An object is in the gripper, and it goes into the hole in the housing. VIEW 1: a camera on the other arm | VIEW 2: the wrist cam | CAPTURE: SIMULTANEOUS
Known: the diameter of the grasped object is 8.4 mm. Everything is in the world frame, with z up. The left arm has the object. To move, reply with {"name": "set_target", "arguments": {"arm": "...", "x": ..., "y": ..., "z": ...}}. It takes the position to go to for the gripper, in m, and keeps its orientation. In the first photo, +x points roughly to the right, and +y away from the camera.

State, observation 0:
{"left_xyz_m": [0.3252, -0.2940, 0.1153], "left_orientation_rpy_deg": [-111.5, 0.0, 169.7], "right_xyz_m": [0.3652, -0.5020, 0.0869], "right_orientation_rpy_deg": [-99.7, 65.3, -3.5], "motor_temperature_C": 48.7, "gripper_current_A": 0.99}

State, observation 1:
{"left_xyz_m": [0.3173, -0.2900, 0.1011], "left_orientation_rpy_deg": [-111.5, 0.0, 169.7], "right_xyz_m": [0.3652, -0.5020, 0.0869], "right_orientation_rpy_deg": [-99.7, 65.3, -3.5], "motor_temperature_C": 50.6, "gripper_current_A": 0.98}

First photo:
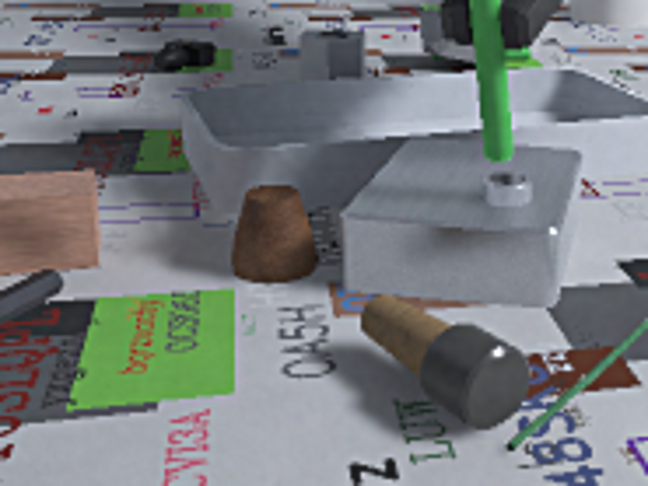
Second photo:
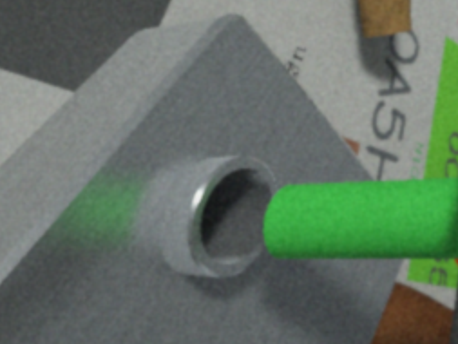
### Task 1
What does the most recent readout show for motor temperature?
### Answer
50.6 C
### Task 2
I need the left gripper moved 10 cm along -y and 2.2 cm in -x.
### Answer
{"name": "set_target", "arguments": {"arm": "left", "x": 0.2953, "y": -0.3900, "z": 0.1011}}
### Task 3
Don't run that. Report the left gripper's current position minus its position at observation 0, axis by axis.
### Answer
[-0.0079, 0.0040, -0.0142]
